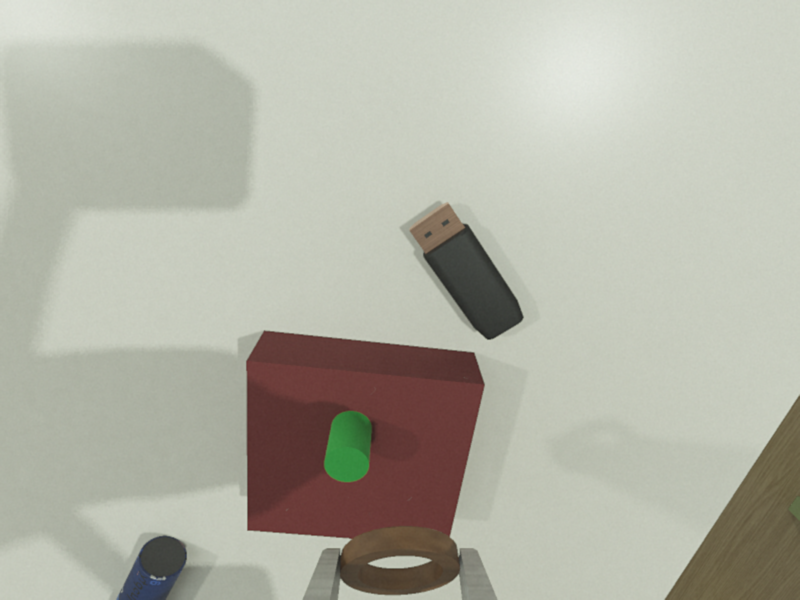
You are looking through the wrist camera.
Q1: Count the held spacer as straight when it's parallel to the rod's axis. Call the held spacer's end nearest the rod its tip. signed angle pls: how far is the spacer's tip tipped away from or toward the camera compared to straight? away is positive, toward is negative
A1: -16.9°
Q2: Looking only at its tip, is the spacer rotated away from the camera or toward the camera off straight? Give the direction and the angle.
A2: Toward the camera, 16.9°
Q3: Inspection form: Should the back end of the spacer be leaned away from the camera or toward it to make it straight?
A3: The back end should be leaned 16.9° toward the camera.
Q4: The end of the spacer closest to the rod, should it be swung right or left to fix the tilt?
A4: It should be swung right.
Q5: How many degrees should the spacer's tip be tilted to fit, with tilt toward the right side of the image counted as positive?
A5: 3.1°
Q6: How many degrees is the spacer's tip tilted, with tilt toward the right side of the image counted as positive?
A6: -3.1°
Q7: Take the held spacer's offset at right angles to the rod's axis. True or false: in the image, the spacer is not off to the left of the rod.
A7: True
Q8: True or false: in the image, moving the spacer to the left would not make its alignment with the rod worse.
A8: True
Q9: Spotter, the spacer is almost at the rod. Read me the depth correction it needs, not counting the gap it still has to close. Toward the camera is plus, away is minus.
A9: -8.5 mm
